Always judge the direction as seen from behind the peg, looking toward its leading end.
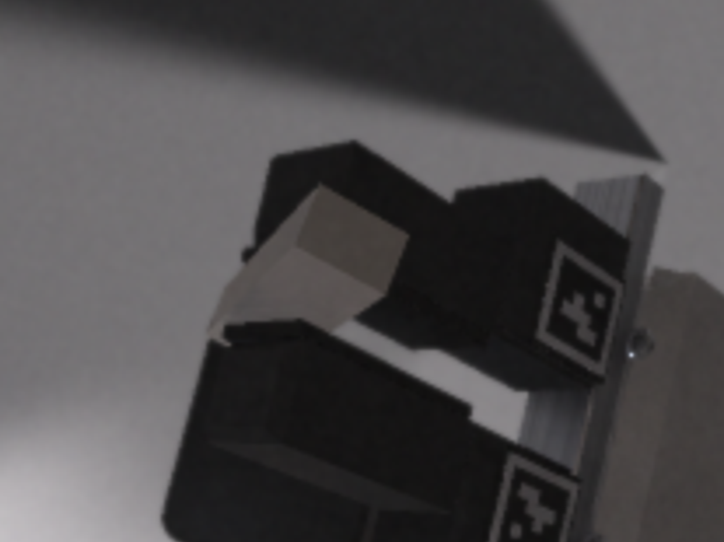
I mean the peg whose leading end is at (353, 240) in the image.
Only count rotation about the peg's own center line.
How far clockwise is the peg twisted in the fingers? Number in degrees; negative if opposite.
-7
